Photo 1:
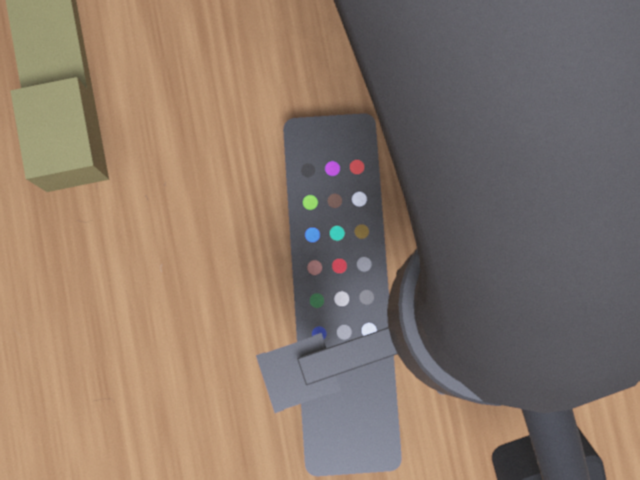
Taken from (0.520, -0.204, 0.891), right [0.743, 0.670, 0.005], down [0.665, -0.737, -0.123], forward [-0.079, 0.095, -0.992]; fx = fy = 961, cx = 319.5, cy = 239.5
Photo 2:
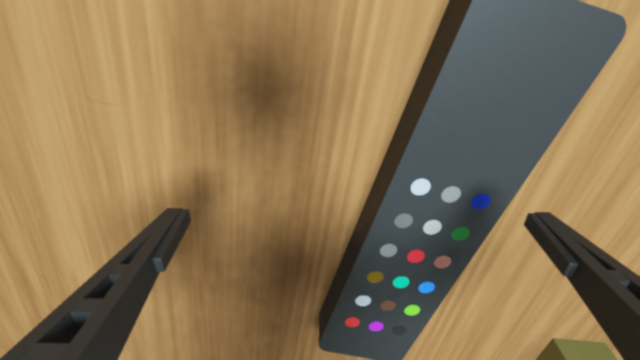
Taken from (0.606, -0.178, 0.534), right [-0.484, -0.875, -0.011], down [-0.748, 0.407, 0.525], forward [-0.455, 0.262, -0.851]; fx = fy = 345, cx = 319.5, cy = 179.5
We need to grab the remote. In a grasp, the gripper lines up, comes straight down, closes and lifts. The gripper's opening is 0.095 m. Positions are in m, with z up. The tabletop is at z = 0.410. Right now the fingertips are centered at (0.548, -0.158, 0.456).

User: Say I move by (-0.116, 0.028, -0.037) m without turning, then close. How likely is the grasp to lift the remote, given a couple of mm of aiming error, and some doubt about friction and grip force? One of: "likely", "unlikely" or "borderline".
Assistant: unlikely

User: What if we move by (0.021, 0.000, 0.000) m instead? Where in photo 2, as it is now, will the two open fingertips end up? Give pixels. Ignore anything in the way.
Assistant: (137, 157) and (506, 160)

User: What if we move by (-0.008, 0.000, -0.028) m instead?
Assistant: (230, 183) and (491, 185)

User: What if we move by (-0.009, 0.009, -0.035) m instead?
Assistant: (215, 184) and (460, 187)

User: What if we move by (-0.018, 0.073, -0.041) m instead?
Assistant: (123, 248) and (327, 250)
